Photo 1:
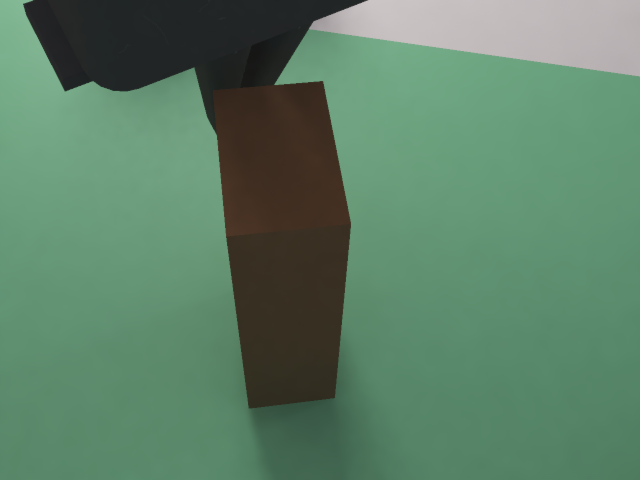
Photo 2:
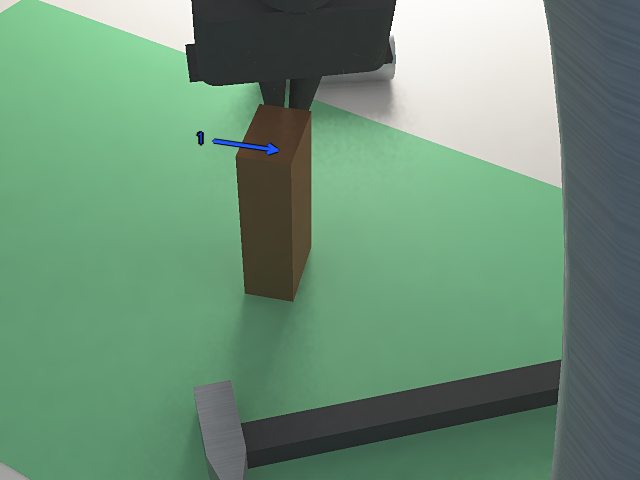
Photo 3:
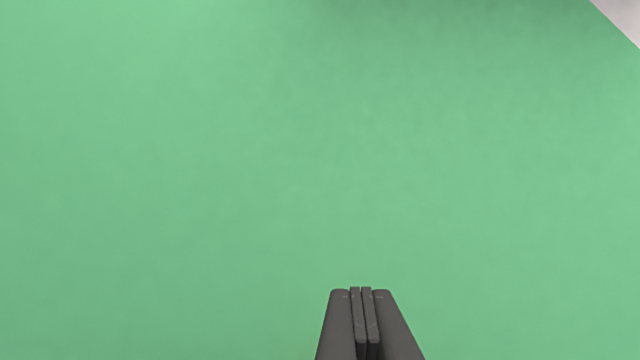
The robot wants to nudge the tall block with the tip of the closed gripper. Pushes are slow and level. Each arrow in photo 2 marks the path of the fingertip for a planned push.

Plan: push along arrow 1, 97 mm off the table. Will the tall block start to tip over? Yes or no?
Yes

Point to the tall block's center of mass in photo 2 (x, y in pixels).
(276, 205)
